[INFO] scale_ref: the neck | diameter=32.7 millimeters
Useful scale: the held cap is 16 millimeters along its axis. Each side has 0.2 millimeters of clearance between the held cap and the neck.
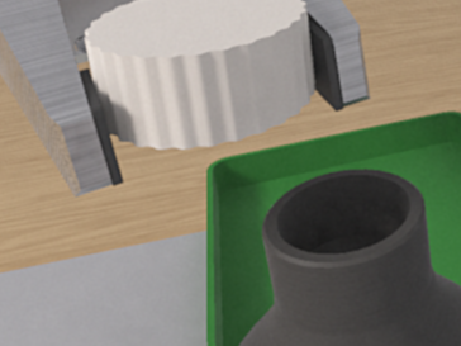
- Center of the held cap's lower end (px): (212, 98)
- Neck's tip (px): (343, 211)
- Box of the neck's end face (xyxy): [265, 169, 421, 262]
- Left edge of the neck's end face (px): (265, 229)
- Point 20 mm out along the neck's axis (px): (330, 123)
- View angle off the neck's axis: 56 degrees
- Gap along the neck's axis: 30 mm
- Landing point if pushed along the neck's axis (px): (240, 234)
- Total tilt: 3 degrees
